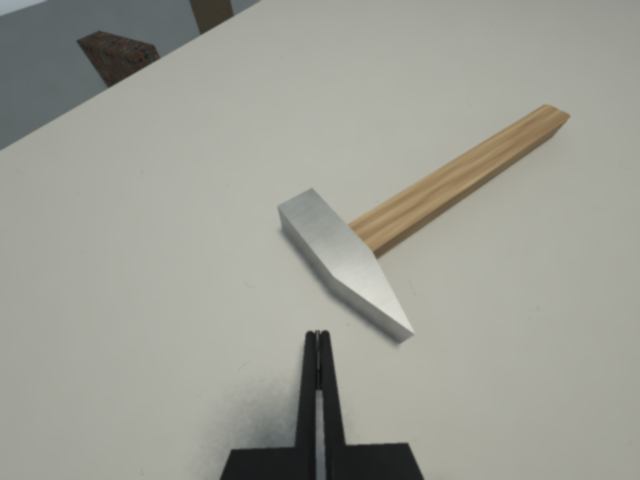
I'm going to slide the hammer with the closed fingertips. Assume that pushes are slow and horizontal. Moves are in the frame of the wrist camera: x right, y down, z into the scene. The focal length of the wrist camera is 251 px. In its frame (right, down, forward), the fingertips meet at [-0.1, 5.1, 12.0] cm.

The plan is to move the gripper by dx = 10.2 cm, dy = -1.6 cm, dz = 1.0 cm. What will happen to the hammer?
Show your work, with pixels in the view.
The push goes from [317, 347] to [515, 308].
In the view, it goes mostly right.
The center of mass is at [355, 239].
The push's line passes below the center of mass.
Pushing right, below the center of mass, turns it counterclockwise.
Answer: It slides, and turns counterclockwise by about 20° (seen from above).

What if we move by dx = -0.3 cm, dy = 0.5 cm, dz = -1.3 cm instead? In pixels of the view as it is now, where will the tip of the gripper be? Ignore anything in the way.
[309, 371]

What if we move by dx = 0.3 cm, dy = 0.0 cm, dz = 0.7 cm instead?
[323, 341]

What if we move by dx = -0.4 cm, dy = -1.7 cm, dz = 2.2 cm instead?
[311, 300]
